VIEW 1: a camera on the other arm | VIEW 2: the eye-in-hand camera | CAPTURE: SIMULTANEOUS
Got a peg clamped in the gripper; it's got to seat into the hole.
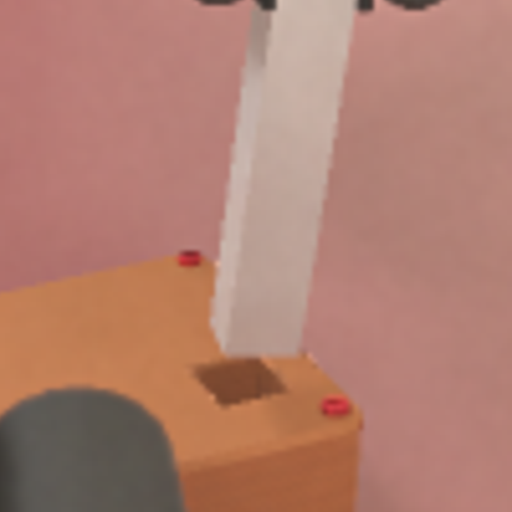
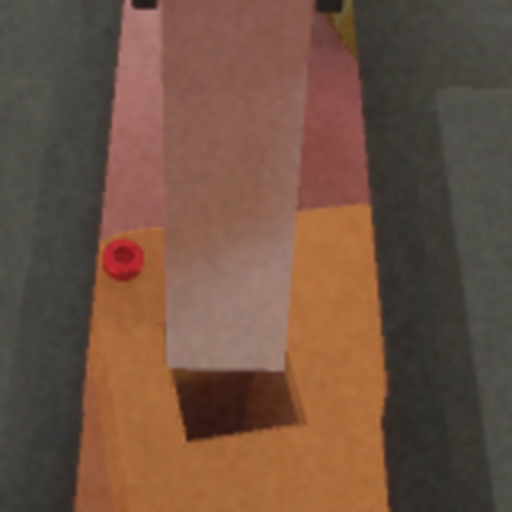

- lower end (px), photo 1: [253, 339]
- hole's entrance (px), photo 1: [240, 378]
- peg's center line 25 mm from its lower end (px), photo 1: [273, 207]
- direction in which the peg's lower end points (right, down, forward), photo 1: [-0.03, 0.88, 0.48]
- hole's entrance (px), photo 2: [230, 372]
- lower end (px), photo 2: [226, 313]
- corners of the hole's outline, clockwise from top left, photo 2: [164, 328], [270, 313], [300, 419], [187, 438]
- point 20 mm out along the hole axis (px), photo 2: [256, 264]
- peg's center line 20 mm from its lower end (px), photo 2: [229, 208]
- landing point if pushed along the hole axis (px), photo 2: [216, 359]
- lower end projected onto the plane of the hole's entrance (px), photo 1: [252, 381]
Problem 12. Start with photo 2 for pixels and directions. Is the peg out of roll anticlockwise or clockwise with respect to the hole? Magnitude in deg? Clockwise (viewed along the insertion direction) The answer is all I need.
14 degrees clockwise
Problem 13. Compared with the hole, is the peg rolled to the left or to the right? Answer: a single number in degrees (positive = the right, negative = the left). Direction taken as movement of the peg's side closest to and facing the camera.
-14
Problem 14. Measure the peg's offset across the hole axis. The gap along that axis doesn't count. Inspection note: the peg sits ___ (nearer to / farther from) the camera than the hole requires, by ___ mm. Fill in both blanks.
Farther from, 1.1 mm
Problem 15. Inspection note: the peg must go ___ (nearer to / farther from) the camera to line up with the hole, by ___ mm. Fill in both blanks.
Nearer to, 1.1 mm
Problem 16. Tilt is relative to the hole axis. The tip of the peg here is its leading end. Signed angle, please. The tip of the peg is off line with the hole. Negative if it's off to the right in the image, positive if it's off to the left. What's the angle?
-6°
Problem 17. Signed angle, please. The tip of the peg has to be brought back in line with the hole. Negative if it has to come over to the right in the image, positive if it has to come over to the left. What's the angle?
6°
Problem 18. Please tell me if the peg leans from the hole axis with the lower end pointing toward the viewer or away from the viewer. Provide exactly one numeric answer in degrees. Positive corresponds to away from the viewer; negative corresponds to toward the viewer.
+5
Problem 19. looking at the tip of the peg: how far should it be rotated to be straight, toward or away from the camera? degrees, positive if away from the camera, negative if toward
-5°
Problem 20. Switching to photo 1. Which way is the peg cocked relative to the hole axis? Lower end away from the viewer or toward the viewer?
toward
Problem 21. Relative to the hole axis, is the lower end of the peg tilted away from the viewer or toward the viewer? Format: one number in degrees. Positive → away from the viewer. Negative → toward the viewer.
-5
